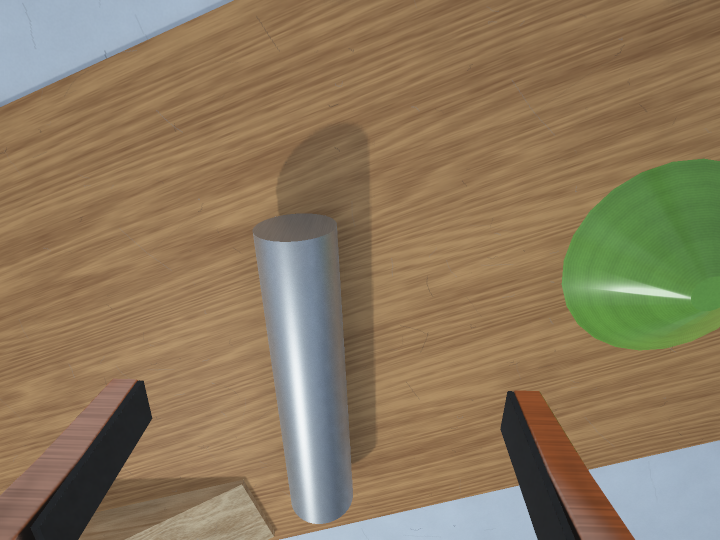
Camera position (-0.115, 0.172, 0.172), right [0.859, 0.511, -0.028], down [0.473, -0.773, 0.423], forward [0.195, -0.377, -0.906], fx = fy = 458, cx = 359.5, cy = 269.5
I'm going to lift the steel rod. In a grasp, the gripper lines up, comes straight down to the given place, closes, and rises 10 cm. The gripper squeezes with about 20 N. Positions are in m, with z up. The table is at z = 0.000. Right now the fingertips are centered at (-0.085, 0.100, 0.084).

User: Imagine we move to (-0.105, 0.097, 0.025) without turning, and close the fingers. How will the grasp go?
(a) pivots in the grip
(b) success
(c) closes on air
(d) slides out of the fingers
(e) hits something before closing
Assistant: d

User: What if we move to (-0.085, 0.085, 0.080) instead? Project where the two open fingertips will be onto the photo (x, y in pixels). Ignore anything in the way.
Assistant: (135, 424) and (463, 434)

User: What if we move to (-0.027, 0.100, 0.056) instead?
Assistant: (354, 415) and (623, 423)

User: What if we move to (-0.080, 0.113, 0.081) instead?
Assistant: (188, 363) and (548, 373)

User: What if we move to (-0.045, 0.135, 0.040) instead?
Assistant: (363, 284) and (637, 290)

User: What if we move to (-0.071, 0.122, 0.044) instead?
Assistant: (270, 283) and (551, 290)

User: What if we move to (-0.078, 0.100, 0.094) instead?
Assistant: (159, 440) and (539, 452)

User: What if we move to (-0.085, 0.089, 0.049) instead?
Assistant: (186, 347) and (454, 354)
